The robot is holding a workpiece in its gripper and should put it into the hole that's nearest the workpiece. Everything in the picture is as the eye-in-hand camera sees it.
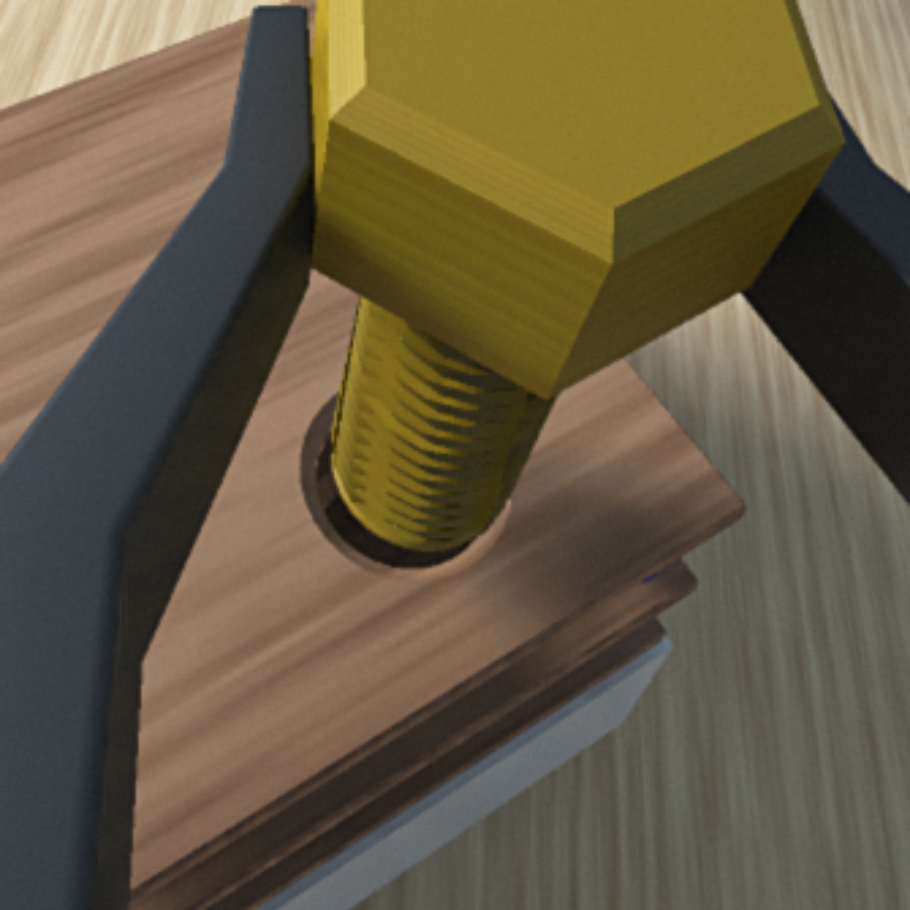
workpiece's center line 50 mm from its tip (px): [501, 214]
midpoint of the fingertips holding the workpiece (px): [502, 72]
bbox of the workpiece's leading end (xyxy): [336, 380, 502, 546]
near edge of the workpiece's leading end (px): [401, 543]
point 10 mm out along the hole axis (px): [413, 430]
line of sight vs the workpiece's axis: 23°
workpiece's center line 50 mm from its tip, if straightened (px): [482, 176]
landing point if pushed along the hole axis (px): [409, 502]

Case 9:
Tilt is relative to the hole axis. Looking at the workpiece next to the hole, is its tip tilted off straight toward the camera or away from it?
Its tip is tilted off away from the camera.

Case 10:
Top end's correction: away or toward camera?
away

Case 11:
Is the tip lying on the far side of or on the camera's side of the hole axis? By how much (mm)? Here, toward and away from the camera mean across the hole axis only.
camera's side, 3.4 mm

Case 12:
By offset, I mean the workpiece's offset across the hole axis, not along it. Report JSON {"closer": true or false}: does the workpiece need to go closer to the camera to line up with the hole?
{"closer": false}

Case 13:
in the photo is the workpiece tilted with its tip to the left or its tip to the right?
left
